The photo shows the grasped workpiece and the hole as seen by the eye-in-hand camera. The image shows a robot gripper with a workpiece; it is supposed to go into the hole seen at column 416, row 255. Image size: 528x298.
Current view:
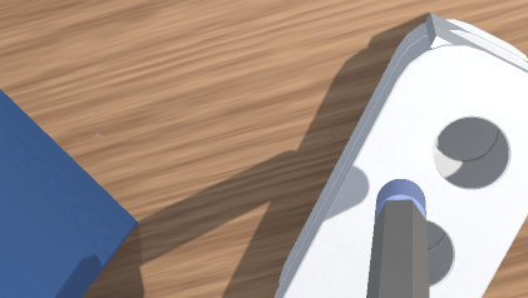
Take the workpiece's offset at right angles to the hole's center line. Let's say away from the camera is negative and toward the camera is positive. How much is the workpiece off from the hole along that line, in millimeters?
+23.7 mm
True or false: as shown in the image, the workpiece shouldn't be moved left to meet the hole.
True
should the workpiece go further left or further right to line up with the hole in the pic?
further right
